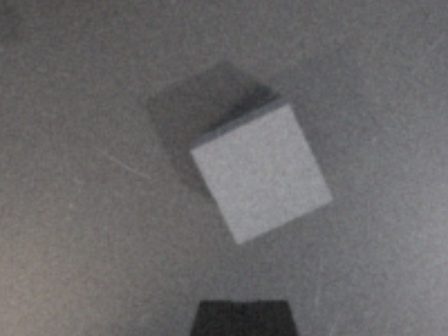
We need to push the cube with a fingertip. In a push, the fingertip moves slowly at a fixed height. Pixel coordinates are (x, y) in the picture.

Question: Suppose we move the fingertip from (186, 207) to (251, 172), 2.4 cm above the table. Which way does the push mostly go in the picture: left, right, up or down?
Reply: right

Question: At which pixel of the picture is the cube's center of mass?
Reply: (261, 166)

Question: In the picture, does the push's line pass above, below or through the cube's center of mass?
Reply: Through it

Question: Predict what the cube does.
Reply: It slides along with almost no turn.
